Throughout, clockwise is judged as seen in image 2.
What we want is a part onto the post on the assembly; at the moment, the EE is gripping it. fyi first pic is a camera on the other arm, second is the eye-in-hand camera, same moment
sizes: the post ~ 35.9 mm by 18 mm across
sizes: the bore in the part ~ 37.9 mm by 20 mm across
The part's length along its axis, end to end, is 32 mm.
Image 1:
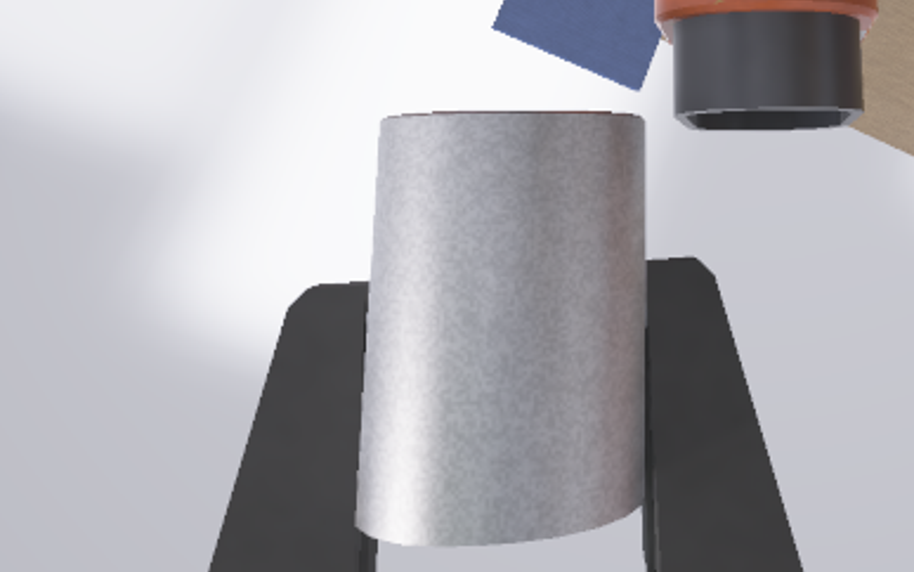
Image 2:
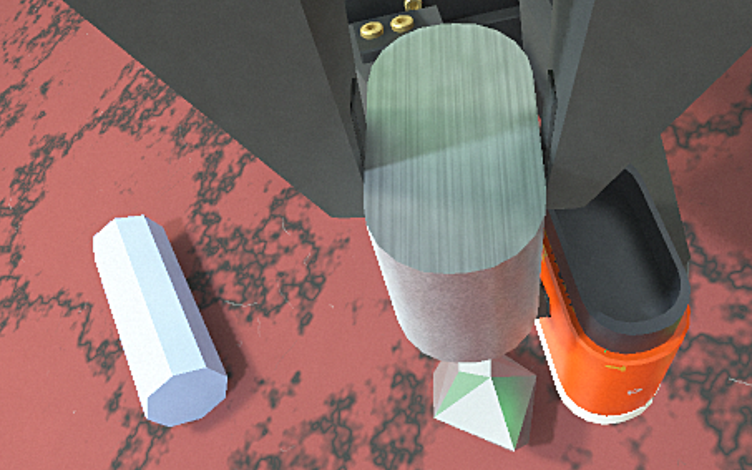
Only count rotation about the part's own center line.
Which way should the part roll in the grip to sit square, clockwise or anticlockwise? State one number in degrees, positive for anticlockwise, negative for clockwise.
0.0

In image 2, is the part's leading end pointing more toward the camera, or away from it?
away
